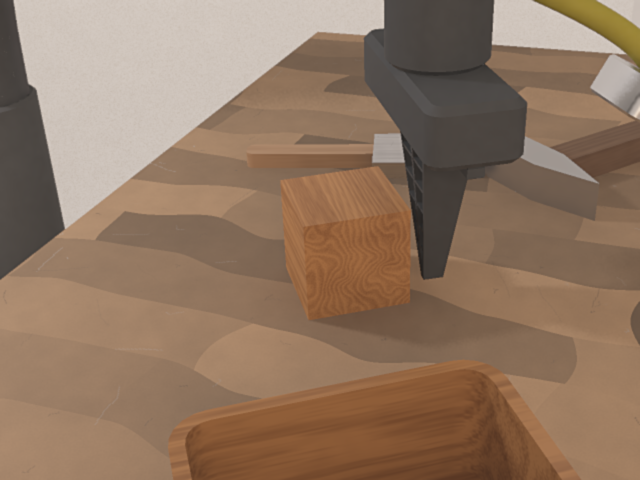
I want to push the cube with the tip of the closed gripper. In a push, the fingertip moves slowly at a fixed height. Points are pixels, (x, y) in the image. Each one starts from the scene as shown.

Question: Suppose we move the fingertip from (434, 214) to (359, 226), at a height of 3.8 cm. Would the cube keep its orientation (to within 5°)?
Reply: Yes.

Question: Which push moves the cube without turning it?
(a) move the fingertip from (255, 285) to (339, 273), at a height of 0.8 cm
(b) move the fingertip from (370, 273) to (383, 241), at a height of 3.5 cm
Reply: (a)

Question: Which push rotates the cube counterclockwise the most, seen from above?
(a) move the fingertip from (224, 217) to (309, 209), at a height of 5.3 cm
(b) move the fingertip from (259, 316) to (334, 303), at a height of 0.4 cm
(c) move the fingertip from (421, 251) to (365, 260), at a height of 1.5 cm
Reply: (b)

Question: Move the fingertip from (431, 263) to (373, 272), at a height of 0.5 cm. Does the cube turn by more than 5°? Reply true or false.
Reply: false

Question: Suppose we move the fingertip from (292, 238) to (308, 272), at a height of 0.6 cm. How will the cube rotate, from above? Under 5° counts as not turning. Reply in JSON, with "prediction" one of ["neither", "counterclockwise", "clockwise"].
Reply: {"prediction": "counterclockwise"}
